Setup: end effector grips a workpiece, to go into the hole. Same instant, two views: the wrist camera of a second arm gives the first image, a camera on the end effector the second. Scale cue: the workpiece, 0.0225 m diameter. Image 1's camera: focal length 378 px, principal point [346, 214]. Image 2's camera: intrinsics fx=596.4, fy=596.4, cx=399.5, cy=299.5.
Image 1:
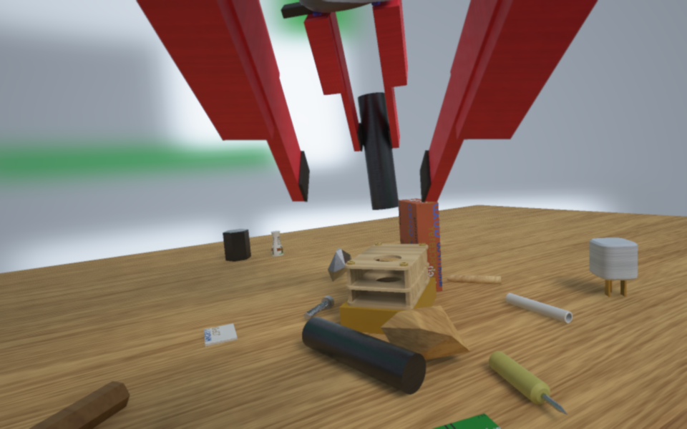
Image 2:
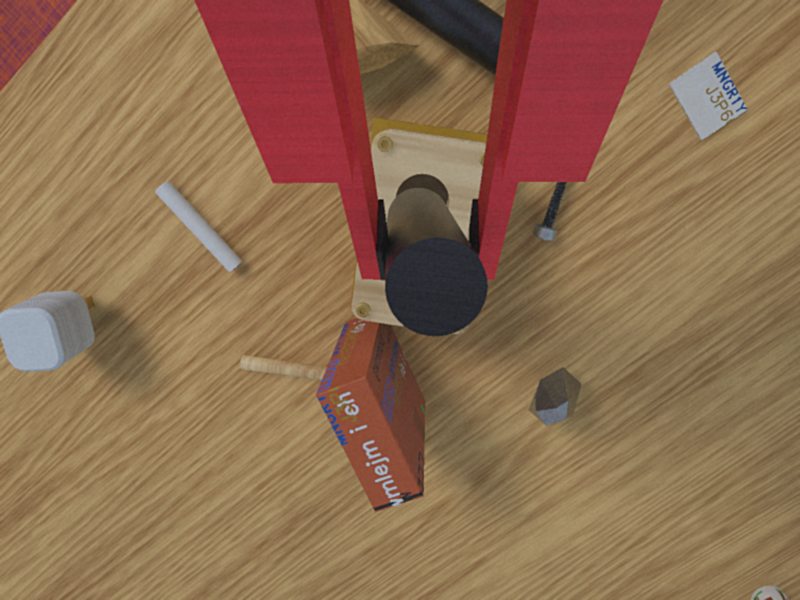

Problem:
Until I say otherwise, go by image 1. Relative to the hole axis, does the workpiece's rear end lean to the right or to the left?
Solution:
Left
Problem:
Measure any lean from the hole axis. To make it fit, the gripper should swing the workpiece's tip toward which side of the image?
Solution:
Left
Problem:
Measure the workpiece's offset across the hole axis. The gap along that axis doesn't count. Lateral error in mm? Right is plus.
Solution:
1.0 mm
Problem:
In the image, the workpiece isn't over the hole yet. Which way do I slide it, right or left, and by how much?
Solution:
Left, 1.0 mm
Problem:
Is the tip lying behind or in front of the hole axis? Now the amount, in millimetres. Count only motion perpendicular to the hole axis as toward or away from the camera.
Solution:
Behind, 0.3 mm
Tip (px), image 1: [385, 207]
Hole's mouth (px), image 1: [387, 258]
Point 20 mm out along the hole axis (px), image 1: [386, 234]
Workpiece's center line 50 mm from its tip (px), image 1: [377, 146]
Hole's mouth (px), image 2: [422, 201]
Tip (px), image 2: [418, 219]
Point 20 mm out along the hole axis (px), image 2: [421, 208]
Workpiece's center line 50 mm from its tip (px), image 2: [425, 248]
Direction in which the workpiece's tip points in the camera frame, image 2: [-0.02, -0.30, 0.95]
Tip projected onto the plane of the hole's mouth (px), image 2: [420, 202]
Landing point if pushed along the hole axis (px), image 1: [388, 258]
